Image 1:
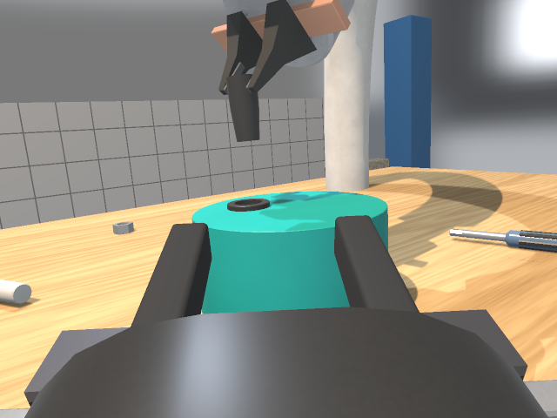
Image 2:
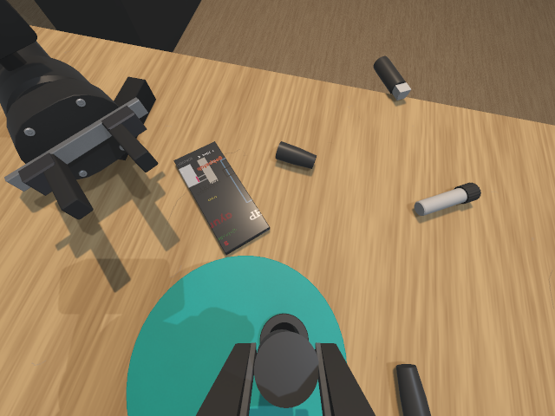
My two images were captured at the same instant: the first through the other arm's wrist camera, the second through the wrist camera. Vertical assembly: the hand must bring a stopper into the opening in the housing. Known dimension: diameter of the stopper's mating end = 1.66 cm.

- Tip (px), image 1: (248, 140)
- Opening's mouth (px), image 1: (248, 202)
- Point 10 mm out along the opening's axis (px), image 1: (247, 185)
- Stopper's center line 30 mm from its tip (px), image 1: (242, 87)
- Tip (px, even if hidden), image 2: (277, 349)
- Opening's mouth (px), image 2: (284, 340)
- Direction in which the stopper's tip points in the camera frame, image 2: [-0.10, 0.38, 0.92]
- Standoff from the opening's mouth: 36.5 mm
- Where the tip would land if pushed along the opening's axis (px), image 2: (276, 340)
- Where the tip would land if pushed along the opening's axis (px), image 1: (253, 202)
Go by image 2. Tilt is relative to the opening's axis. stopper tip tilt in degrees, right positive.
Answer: -3.0
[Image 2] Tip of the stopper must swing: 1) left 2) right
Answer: 2
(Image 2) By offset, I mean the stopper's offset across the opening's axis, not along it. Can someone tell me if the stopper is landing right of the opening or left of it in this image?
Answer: It's landing left of it.
